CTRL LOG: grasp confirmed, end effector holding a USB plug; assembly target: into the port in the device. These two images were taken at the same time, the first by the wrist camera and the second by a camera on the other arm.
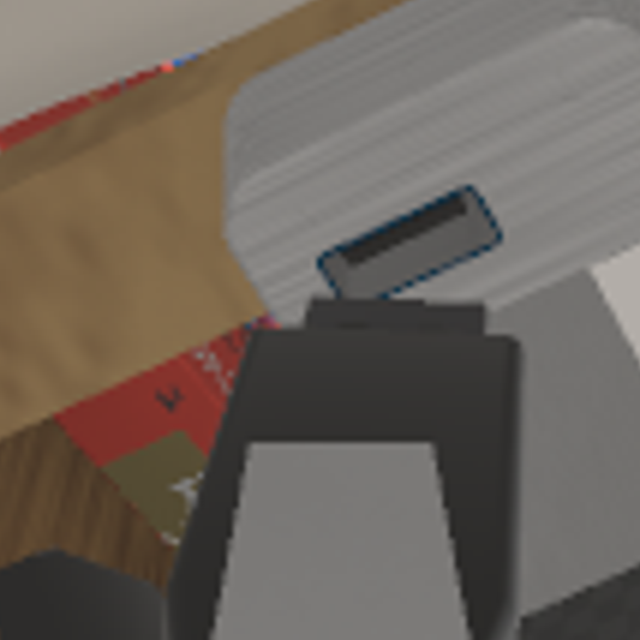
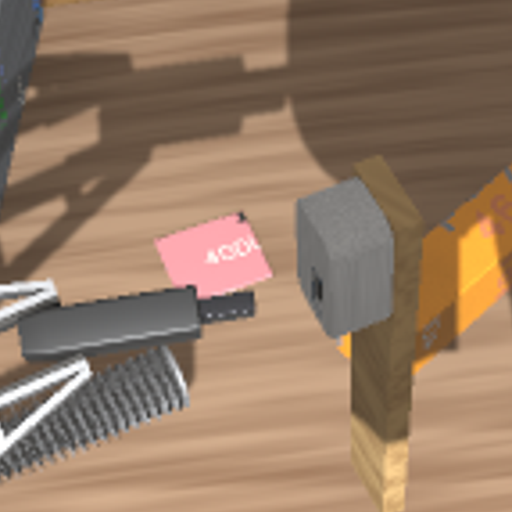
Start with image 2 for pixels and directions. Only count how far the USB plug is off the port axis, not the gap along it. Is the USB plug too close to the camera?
No.
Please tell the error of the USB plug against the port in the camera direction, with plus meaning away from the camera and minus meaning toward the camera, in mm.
+1.9 mm
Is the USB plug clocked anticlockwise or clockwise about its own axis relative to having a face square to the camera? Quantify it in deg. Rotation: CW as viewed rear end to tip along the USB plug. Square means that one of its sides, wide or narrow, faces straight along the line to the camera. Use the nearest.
Hard to tell from this view: probably between 4° clockwise and 26° anticlockwise. A closer look or another angle would help.
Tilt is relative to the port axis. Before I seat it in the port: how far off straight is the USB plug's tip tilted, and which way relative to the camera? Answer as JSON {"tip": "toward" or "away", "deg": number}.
{"tip": "toward", "deg": 8}
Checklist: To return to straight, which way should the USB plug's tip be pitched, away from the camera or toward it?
The tip should be pitched 8° away from the camera.
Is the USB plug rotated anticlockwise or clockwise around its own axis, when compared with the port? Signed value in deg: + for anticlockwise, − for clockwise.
-28
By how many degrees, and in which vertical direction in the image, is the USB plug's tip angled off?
13° down
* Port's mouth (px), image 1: [409, 249]
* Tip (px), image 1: [397, 330]
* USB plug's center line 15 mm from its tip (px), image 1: [381, 426]
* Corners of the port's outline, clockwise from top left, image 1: [320, 260], [470, 189], [499, 238], [350, 308]
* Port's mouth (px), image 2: [317, 291]
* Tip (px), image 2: [254, 303]
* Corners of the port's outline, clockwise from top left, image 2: [311, 266], [321, 282], [322, 315], [312, 299]
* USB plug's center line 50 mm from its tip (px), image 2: [26, 340]
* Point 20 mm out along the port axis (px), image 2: [233, 325]
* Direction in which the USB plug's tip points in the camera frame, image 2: [0.98, -0.16, 0.10]
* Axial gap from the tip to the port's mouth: 13.5 mm
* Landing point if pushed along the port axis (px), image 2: [310, 280]
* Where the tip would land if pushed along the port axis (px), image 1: [387, 216]
